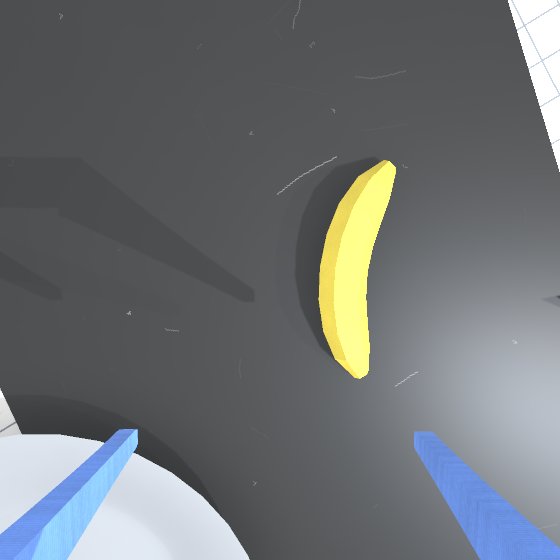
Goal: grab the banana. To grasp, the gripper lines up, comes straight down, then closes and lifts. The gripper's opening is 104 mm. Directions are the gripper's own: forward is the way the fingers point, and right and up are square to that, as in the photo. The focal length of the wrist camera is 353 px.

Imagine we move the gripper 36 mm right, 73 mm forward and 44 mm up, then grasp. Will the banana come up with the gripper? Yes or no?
Yes
